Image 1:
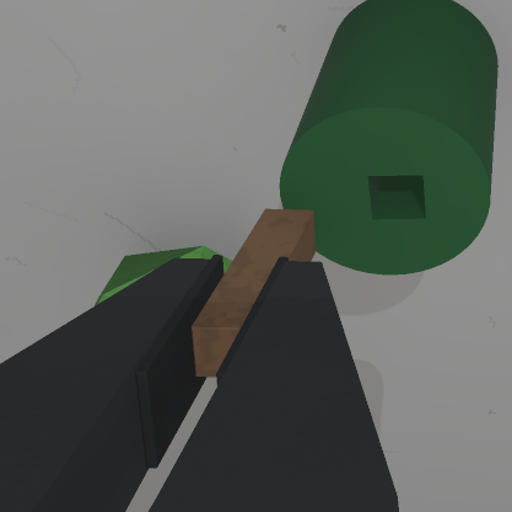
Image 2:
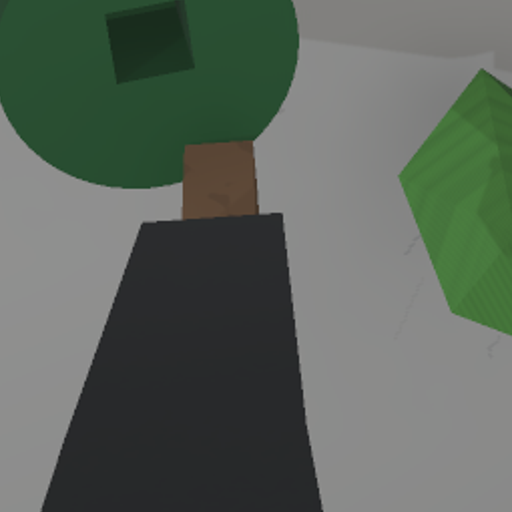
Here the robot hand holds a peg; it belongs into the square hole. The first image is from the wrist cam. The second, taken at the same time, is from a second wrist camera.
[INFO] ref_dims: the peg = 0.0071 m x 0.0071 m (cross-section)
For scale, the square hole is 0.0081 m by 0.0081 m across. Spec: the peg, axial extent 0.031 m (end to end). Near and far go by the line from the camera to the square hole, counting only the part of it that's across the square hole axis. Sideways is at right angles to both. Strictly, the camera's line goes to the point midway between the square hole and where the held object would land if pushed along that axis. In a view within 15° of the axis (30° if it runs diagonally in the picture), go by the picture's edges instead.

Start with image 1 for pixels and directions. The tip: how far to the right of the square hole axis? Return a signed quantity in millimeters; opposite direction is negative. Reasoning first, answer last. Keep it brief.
Tip at (290, 230), square hole at (397, 197)
Gap along the axis ≈ 0.8 mm
Pushed straight in, it lands at (292, 226)
Its miss has a component of 93.9 px left
Scale that way ≈ 6.8 px/mm
Offset = 93.9 / 6.8 = 13.8 mm
=> -13.8
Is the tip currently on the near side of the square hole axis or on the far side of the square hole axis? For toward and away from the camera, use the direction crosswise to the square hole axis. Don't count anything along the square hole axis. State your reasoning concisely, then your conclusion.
Image 1: tip at (290, 230), square hole at (397, 197)
Image 2: tip at (221, 170), square hole at (150, 41)
Let g be the gap along the axis, d the offset away from image 1's camera, and s the offset to the right in image 1
s ≈ -13.8 mm
In image 1 it looks 7.4 mm out along the axis: 0.6 g + 0.79 d + 0.06 s = 7.4
In image 2 it looks 3.7 mm across the axis (right is positive): 0.93 d + 0.38 s = 3.7
Solving: g = 1.1 mm, d = 9.6 mm
=> far side
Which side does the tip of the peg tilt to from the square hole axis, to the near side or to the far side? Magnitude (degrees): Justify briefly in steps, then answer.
If it were straight, the peg would be seen about 40° from end-on
It's seen about 32° from end-on
Its tail end leans 40 - 32 = 8° to the near side, so its tip points to the far side
=> far side, 8°
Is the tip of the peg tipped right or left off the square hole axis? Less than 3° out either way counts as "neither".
right
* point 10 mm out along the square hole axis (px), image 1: (388, 239)
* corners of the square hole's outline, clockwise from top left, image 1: (367, 176), (423, 175), (426, 218), (372, 219)
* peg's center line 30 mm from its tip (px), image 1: (225, 349)
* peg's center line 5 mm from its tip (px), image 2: (221, 200)
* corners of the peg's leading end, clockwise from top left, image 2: (184, 144), (252, 139), (258, 196), (190, 201)
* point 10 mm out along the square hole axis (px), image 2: (163, 91)
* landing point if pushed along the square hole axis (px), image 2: (220, 166)
